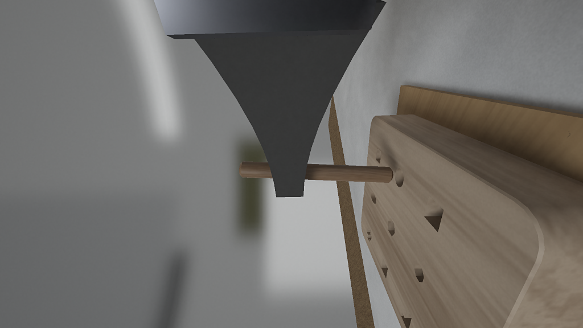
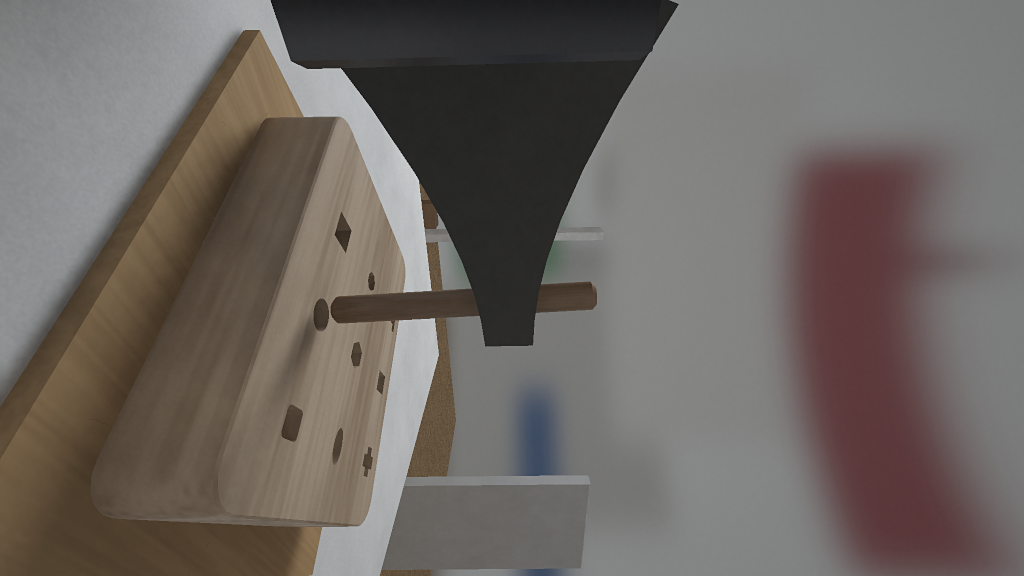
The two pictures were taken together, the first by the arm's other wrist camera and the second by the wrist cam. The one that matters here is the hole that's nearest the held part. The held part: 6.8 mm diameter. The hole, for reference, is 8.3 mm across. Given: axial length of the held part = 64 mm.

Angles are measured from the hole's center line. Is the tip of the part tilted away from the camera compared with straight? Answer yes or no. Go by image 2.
yes

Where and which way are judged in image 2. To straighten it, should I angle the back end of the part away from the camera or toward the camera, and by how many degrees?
Away from the camera, 4 degrees

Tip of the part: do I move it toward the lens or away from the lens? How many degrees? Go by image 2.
Toward the lens, 4°

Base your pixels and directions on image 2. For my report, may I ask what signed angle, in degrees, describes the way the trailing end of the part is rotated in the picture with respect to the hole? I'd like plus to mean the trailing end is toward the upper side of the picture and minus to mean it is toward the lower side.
+2°

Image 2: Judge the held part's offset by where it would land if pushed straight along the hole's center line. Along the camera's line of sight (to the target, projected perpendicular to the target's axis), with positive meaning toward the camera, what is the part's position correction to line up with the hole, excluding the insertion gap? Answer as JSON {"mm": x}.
{"mm": -1.2}

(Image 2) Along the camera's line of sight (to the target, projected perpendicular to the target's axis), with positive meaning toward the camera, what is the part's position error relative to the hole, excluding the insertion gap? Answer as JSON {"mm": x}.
{"mm": 1.2}

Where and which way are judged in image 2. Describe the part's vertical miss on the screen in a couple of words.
Too far up

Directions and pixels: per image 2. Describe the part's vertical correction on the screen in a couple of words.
Move it down
